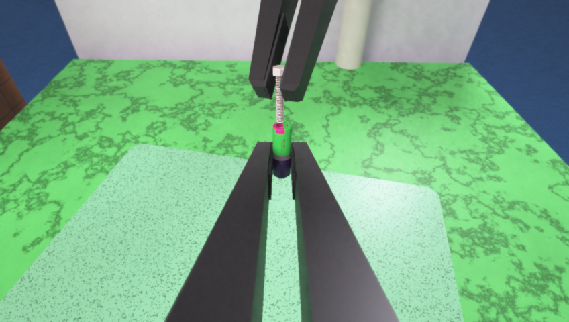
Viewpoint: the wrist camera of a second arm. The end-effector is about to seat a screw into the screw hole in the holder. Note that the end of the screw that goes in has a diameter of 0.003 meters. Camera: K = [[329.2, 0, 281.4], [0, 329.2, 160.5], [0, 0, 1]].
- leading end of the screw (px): [280, 121]
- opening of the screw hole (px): [282, 125]
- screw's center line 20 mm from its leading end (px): [279, 69]
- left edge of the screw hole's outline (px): [276, 125]
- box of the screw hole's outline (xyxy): [276, 122, 288, 127]
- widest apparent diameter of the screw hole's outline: 12 px
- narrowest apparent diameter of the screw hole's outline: 5 px
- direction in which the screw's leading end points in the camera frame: [0.01, 0.84, 0.54]
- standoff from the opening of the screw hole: 1.3 mm
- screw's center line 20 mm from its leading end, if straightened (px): [280, 69]
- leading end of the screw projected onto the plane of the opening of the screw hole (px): [280, 124]

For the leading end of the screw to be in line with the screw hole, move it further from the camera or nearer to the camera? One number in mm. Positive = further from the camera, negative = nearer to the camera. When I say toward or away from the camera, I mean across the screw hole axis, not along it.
-0.7

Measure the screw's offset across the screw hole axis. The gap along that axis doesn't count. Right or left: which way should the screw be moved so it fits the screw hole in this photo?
right

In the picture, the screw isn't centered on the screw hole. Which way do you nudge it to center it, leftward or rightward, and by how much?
Rightward, 0.8 mm
